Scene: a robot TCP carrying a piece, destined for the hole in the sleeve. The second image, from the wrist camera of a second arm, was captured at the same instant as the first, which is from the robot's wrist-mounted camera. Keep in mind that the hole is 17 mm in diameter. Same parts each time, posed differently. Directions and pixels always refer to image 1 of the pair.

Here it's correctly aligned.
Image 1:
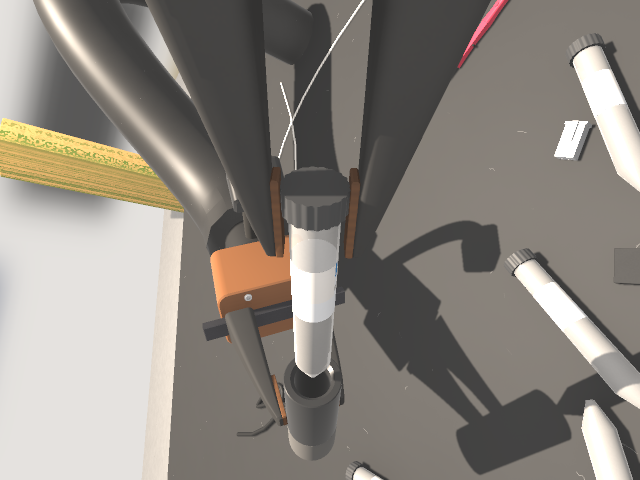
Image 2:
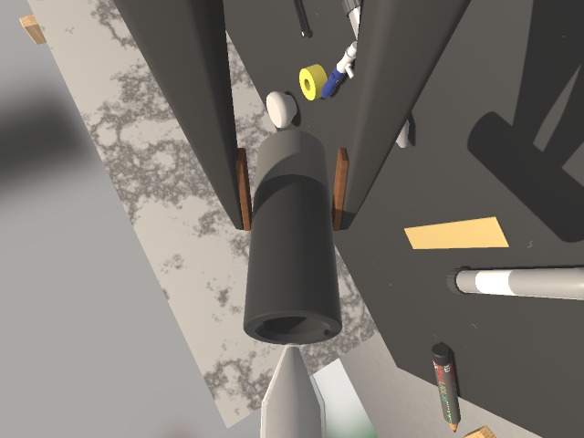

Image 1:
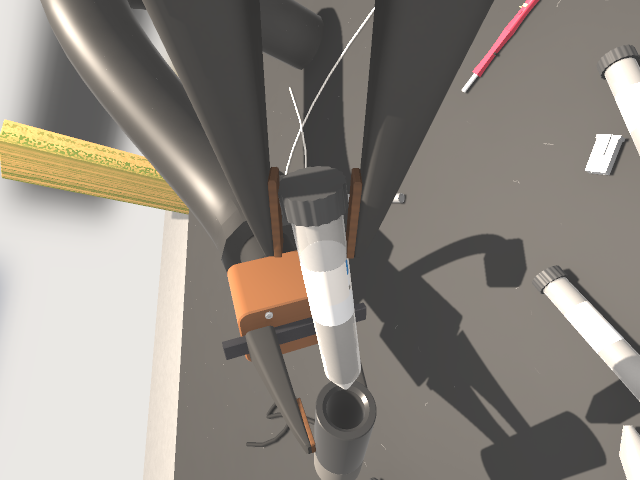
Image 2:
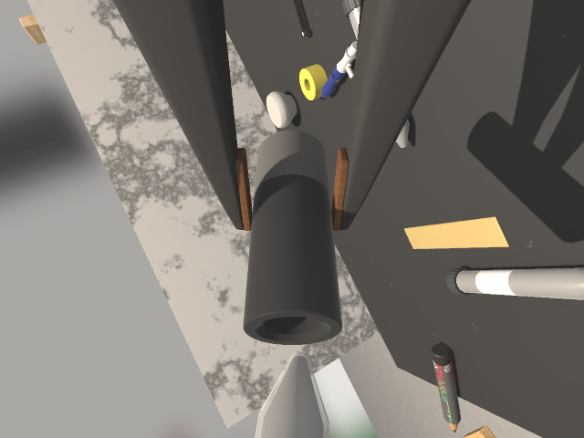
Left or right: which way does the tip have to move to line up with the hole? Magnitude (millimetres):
1.4 mm right
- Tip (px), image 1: x=345, y=385
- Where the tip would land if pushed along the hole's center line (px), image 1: x=344, y=393
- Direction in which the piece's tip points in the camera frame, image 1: [0.14, 0.78, 0.61]

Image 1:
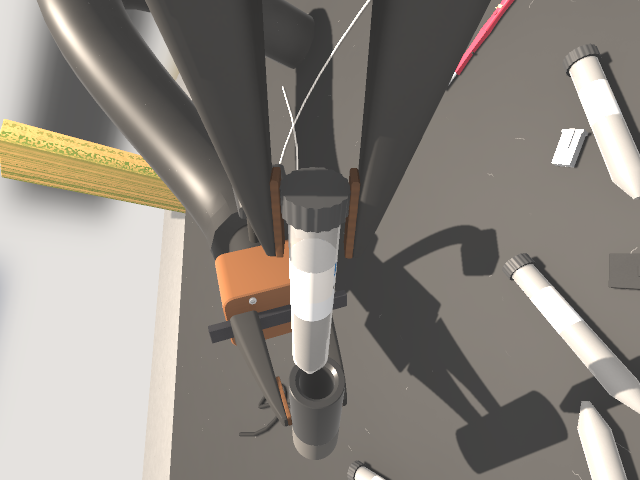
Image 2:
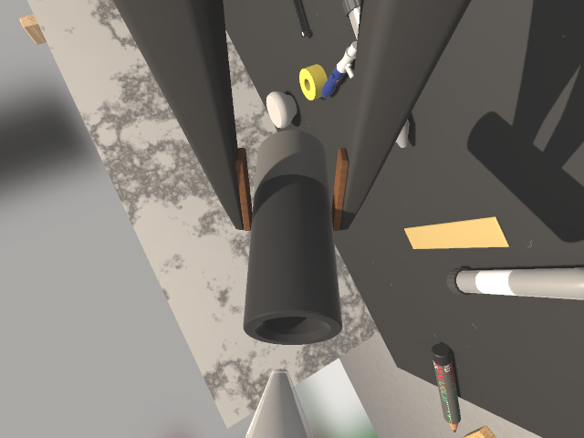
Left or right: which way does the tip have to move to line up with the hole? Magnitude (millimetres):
3.3 mm right
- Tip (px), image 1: x=310, y=369
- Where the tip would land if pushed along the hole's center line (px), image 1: x=309, y=380
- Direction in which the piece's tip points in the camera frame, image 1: [-0.03, 0.72, 0.69]
